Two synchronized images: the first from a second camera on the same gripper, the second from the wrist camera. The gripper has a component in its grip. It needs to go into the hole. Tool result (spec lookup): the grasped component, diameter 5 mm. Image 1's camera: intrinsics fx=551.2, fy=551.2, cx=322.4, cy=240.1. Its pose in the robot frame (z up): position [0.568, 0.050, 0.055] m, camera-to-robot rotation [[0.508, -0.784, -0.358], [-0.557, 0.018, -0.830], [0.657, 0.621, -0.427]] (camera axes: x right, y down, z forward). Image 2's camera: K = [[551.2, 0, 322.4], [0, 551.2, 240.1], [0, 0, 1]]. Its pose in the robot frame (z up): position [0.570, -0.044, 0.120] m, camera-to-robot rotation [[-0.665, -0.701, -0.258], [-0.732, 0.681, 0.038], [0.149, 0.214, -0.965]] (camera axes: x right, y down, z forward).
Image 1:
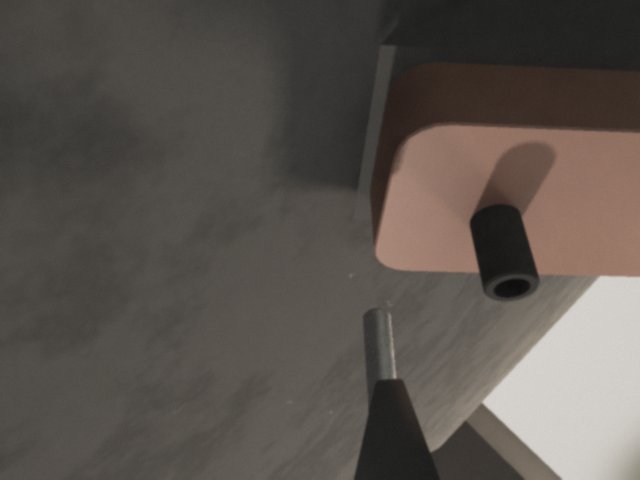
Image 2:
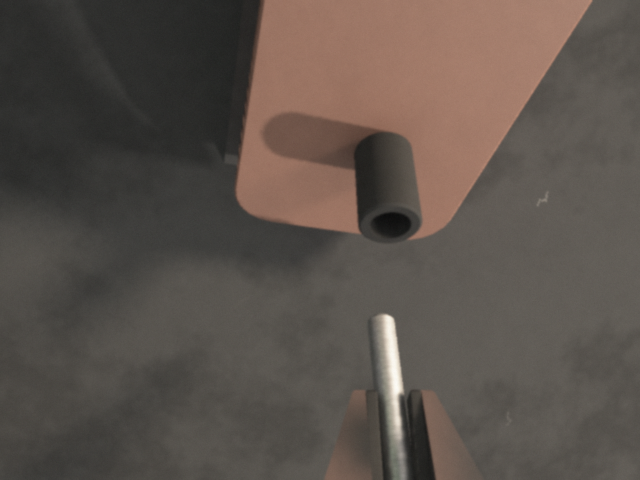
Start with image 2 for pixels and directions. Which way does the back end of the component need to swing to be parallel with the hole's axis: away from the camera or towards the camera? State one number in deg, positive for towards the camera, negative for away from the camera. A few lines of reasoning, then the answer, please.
If it were straight, the component would be seen about 61° from end-on
It's seen about 61° from end-on
Its back end leans 61 - 61 = 0°
Final answer: 0
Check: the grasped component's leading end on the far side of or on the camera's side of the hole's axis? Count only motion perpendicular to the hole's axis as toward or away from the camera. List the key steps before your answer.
Image 2: tip at [380, 318], hole at [390, 225]
Image 1: tip at [376, 312], hole at [511, 288]
Let g be the gap along the axis, d the offset away from image 2's camera, and s the offset to the right in image 2
s ≈ -3.0 mm
In image 2 it looks 16.7 mm out along the axis: 0.78 g + 0.62 d + 0.01 s = 16.7
In image 1 it looks -23.8 mm across the axis (right is positive): -1.0 d - 0.08 s = -23.8
Solving: g = 2.3 mm, d = 24.0 mm
Final answer: far side
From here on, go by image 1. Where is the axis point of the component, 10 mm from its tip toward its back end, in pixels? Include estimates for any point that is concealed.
[380, 364]
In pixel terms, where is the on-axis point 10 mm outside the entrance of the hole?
[524, 339]
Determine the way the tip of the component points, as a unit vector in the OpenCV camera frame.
[-0.01, -0.82, 0.58]
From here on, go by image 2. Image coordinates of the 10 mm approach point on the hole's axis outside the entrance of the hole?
[395, 281]
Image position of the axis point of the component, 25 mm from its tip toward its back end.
[396, 458]
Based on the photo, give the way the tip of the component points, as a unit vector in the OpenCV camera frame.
[-0.04, -0.80, 0.61]
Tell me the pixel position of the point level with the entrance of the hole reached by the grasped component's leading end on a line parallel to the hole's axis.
[379, 307]
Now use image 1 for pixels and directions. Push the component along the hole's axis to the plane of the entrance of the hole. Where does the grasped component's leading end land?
[375, 301]
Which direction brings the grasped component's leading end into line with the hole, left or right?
right
